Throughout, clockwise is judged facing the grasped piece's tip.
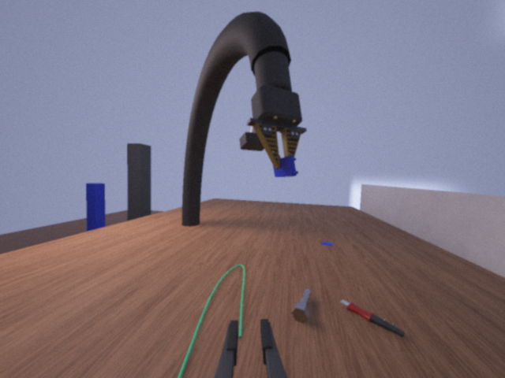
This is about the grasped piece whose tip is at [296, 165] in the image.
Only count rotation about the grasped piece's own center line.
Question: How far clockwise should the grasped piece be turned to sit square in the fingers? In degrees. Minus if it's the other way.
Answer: 14
